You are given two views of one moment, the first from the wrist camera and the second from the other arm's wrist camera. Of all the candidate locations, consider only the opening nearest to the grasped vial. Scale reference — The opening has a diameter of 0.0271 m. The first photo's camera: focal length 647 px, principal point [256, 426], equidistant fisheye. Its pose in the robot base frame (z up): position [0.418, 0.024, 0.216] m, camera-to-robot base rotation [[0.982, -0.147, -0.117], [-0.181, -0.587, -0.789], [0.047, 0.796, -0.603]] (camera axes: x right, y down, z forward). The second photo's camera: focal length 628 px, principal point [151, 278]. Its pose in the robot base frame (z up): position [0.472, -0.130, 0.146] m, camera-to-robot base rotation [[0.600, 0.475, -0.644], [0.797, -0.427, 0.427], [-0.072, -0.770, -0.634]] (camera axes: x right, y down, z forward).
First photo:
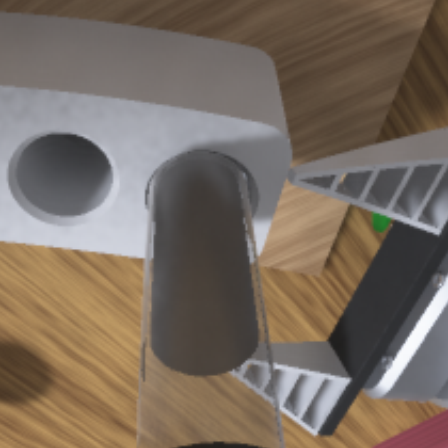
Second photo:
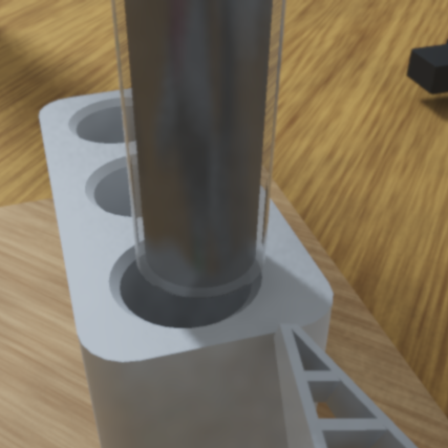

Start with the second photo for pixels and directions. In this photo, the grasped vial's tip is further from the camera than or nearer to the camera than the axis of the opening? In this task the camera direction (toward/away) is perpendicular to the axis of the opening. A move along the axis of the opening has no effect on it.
further
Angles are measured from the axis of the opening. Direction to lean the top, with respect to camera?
Away from the camera.
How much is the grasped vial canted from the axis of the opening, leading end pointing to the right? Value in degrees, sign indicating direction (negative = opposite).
-1
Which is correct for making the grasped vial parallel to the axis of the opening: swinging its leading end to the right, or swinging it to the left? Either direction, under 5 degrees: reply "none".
none
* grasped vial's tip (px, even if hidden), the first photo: [198, 191]
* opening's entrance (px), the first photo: [201, 199]
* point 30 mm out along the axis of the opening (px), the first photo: [199, 267]
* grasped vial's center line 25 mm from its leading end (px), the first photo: [200, 247]
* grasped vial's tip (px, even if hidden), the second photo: [200, 257]
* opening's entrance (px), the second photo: [184, 275]
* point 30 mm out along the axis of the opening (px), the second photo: [178, 141]
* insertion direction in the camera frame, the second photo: [0.07, 0.77, 0.63]
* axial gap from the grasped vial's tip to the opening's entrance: 2 mm
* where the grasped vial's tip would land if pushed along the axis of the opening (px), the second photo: [200, 266]
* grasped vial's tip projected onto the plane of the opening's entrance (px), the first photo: [198, 187]
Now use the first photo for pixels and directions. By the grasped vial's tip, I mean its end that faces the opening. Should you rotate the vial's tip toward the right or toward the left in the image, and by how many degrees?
Toward the right, 2°
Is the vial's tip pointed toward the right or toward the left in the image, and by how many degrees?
Toward the left, 2°
